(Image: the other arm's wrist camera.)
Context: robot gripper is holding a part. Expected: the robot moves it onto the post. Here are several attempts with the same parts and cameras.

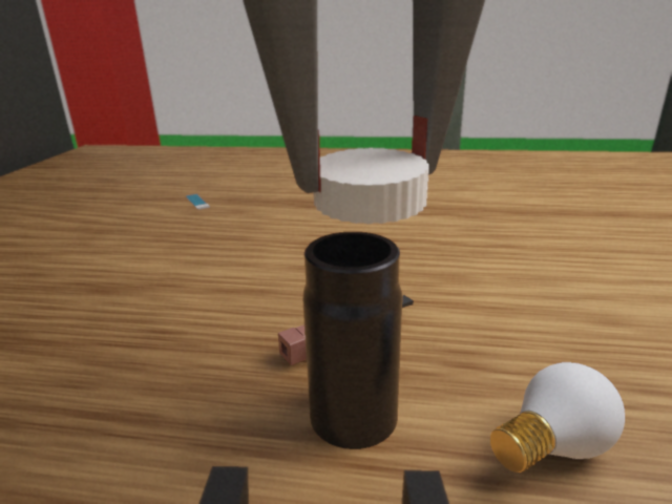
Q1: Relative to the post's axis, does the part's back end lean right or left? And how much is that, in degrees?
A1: 0°
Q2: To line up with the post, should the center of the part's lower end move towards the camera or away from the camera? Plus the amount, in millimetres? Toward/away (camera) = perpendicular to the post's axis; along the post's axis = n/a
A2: Towards, 2.9 mm
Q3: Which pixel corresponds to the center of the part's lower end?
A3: (369, 200)
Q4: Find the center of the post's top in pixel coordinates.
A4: (351, 249)

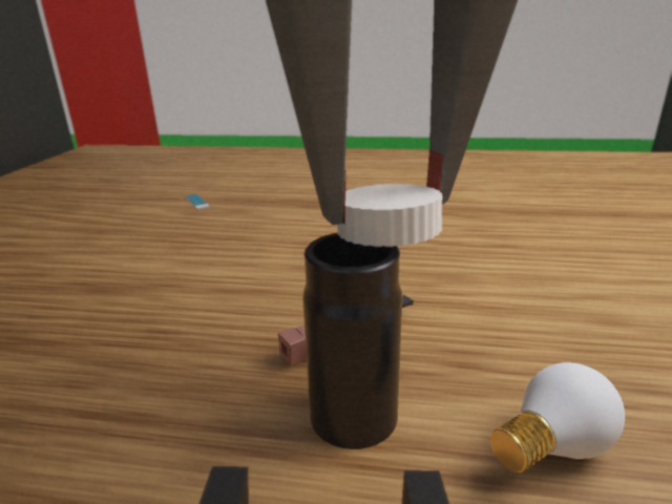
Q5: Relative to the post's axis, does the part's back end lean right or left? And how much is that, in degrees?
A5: Left, 2°
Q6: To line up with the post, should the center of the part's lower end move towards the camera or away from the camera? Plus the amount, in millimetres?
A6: Towards, 12.9 mm
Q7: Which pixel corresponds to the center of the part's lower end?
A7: (388, 229)
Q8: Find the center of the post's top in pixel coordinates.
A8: (351, 249)

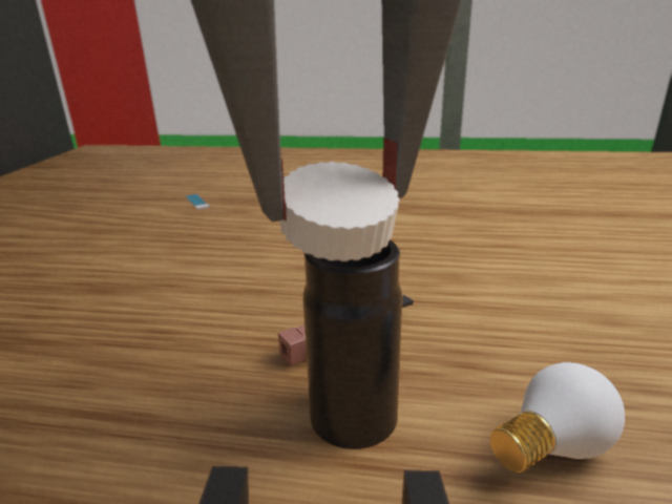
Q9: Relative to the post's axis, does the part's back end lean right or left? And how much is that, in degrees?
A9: Right, 7°
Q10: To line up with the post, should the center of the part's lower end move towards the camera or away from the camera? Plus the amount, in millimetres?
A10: Away, 3.4 mm
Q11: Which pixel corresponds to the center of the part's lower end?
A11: (336, 223)
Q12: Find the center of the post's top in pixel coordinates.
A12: (351, 249)

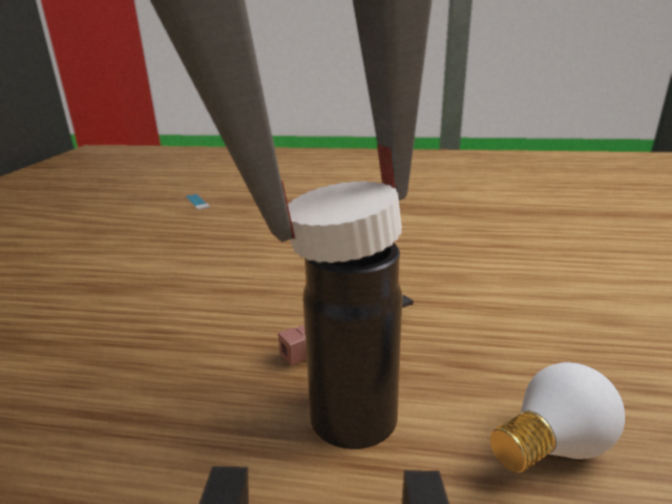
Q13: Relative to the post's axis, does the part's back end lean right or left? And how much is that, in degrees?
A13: Left, 8°
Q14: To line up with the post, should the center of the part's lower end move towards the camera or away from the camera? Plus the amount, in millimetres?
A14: Away, 1.3 mm
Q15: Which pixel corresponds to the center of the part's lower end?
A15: (346, 235)
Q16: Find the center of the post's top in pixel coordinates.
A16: (351, 249)

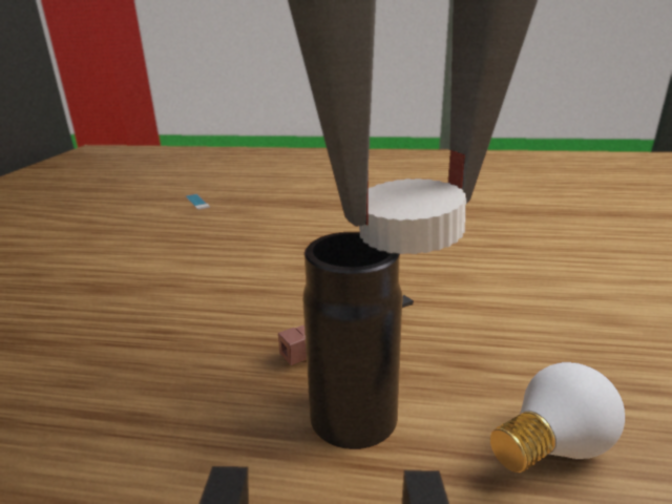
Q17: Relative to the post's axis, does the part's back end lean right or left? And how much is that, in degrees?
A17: Left, 4°
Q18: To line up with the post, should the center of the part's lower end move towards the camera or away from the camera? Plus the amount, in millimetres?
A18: Towards, 13.7 mm
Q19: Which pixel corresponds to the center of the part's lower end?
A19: (411, 229)
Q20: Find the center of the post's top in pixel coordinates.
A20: (351, 249)

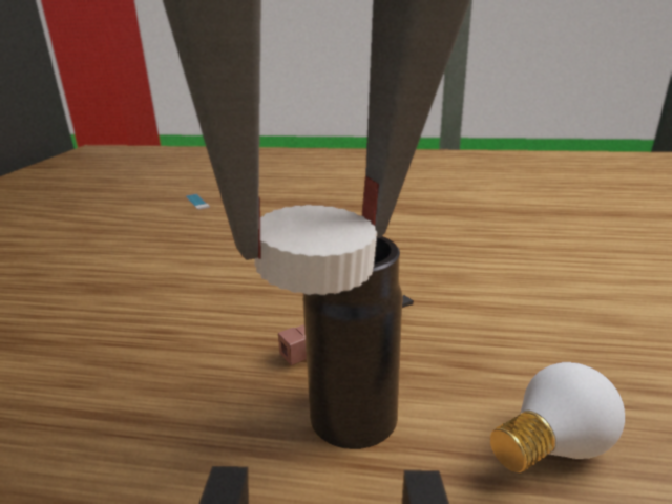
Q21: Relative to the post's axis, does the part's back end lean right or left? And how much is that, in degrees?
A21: Right, 5°
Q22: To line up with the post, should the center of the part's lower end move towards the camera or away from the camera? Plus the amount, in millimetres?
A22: Away, 14.9 mm
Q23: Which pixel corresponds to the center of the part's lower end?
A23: (314, 263)
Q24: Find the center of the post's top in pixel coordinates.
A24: (351, 249)
